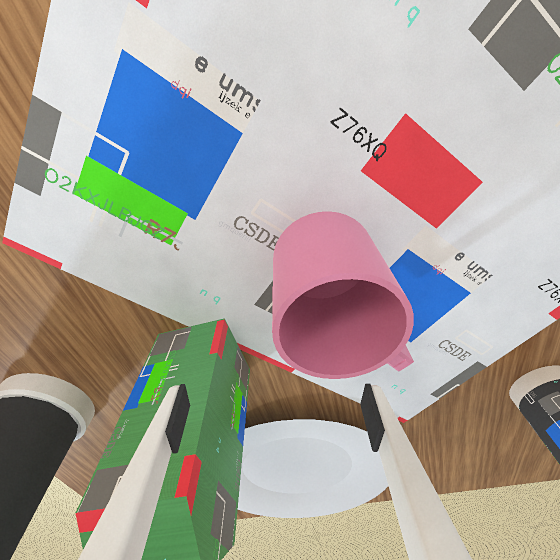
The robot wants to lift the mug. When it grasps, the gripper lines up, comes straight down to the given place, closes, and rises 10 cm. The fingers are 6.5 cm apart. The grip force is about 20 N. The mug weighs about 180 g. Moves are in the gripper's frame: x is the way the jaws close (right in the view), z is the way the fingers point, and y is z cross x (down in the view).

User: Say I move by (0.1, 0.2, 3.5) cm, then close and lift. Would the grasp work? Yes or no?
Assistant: No

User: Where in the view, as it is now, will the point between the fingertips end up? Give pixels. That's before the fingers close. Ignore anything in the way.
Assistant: (277, 333)

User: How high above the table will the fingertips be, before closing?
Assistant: 8.9 cm

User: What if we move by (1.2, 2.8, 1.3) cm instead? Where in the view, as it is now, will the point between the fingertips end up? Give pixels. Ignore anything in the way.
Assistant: (301, 409)

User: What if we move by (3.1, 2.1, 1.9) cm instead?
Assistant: (341, 387)

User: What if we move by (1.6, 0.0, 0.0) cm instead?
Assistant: (318, 393)

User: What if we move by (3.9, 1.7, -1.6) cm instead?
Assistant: (382, 461)
